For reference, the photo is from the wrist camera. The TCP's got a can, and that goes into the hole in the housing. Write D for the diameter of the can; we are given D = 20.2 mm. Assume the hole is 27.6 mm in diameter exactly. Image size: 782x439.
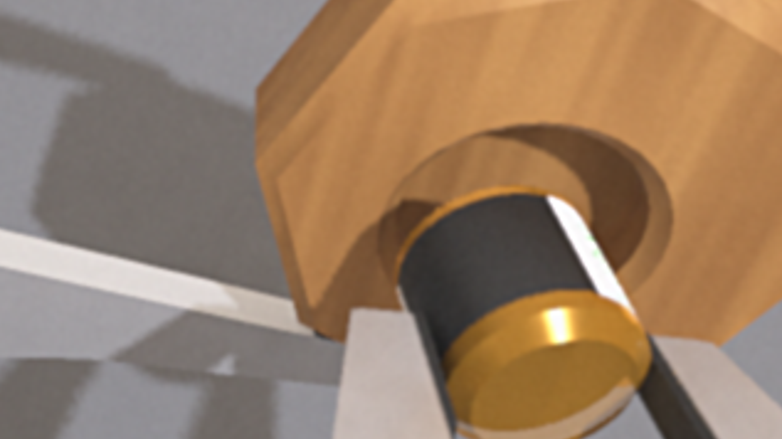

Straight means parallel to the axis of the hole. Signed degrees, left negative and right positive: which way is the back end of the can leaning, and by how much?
+10°

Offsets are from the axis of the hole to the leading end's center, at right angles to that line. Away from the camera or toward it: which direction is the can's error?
Toward the camera.

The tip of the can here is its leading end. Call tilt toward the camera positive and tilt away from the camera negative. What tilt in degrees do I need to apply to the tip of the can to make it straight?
-4°

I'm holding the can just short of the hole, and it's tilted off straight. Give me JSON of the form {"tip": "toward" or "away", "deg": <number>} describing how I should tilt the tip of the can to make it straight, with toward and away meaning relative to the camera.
{"tip": "away", "deg": 4}
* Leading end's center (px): (482, 244)
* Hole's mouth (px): (522, 236)
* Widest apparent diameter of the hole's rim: 260 px
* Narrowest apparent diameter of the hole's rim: 183 px
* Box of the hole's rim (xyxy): [396, 138, 653, 323]
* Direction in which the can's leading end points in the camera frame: [-0.13, -0.63, 0.77]
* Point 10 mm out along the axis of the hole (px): (537, 301)
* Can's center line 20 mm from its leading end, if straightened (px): (510, 389)
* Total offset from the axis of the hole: 5.8 mm
